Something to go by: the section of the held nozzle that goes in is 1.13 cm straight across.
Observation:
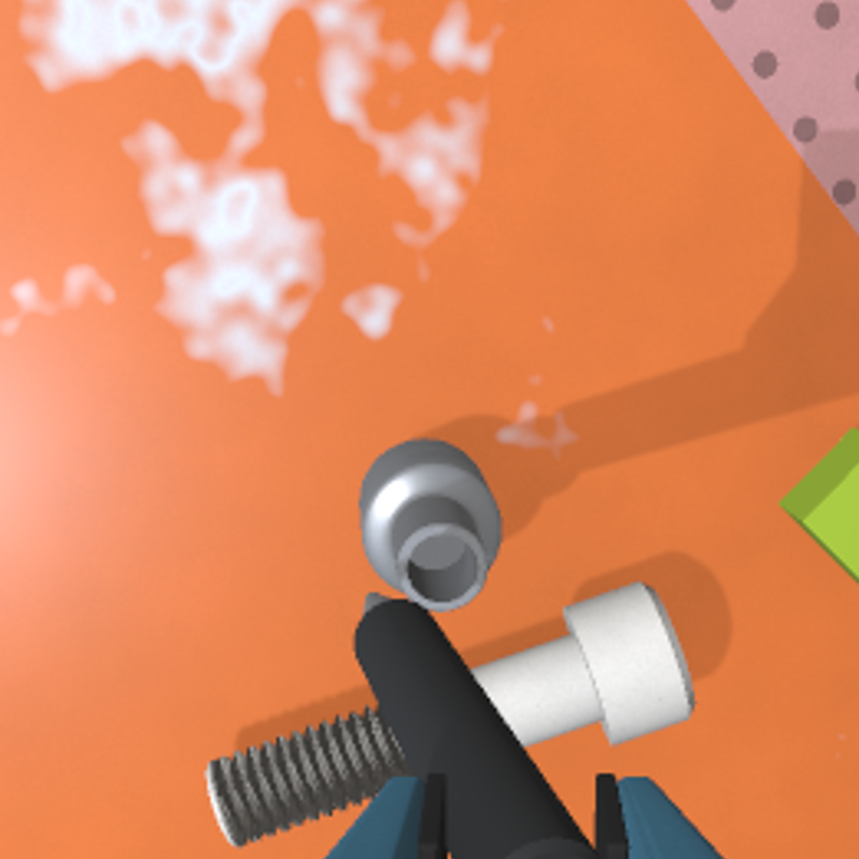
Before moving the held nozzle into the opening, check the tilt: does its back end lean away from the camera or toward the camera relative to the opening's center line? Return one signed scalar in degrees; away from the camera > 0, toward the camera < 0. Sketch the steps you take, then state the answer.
Leading end at (372, 598)
50 mm back along its center line: (438, 711)
If it were straight, that would be at (382, 714)
The difference has a component of 9.0 px away from the camera
At about 7.04 px/mm, that's 9.0 / 7.04 = 1.3 mm
Its back end leans asin(1.3 / 50) = 1° that way, so its leading end points toward the camera
Answer: +1
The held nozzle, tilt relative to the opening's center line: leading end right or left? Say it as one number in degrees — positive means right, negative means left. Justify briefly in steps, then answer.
Leading end at (372, 598)
50 mm back along its center line: (438, 711)
If it were straight, that would be at (382, 714)
The difference has a component of 55.2 px right
At about 7.65 px/mm, that's 55.2 / 7.65 = 7.2 mm
Its back end leans asin(7.2 / 50) = 8° that way, so its leading end points left
Answer: -8
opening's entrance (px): (442, 568)
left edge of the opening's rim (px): (407, 574)
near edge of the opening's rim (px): (436, 534)
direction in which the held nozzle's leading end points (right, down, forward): [-0.27, -0.29, 0.92]
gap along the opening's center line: 8.9 mm
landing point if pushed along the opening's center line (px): (370, 582)
